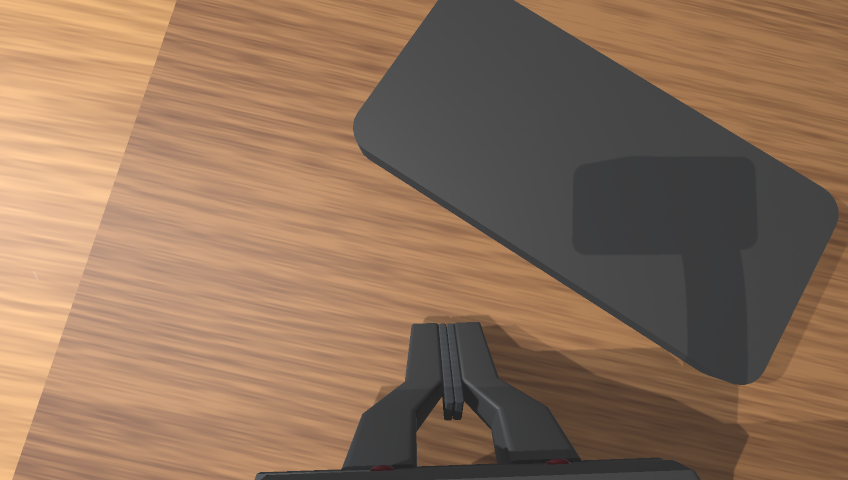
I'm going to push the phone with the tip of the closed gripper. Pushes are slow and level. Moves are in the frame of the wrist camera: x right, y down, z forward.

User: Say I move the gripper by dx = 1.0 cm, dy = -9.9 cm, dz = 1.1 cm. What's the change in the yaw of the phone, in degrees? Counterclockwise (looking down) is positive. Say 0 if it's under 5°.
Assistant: -33
